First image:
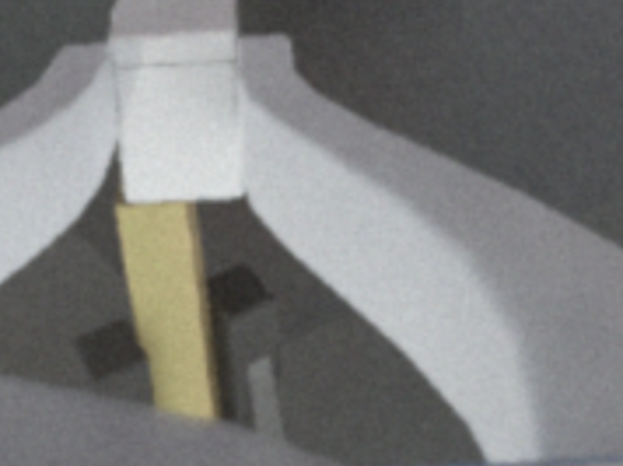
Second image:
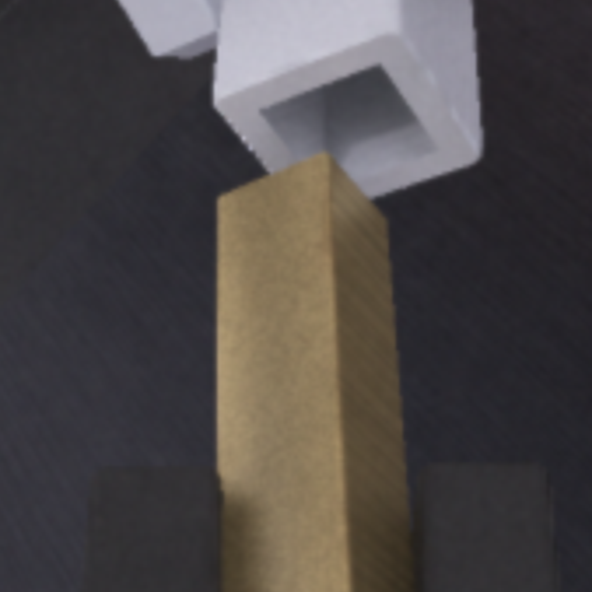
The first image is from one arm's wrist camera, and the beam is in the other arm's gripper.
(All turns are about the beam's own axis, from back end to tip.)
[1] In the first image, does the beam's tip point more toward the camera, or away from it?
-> Toward
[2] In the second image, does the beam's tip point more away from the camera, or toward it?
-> Away
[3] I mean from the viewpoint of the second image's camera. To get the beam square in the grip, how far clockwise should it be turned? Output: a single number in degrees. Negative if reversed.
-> 30
